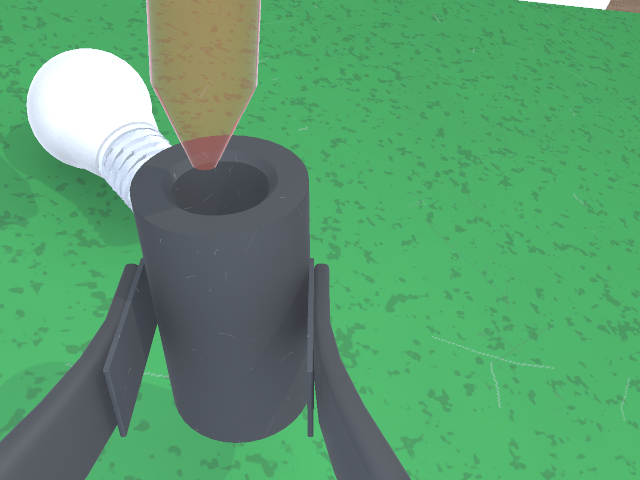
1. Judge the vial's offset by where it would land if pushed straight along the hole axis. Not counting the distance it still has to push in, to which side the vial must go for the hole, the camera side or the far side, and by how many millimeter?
To the far side, 6.2 mm.
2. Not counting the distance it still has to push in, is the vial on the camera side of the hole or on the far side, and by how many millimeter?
On the camera side, 6.2 mm.
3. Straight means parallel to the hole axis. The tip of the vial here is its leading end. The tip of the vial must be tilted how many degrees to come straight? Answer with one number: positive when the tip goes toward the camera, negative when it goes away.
-3°
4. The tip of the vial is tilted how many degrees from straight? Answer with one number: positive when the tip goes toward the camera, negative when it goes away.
+3°
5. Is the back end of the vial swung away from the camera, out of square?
Yes
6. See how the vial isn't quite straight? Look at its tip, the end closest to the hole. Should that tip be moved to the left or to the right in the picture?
Right
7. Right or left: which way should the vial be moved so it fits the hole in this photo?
right
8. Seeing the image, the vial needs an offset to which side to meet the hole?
The right
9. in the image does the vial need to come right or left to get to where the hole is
right
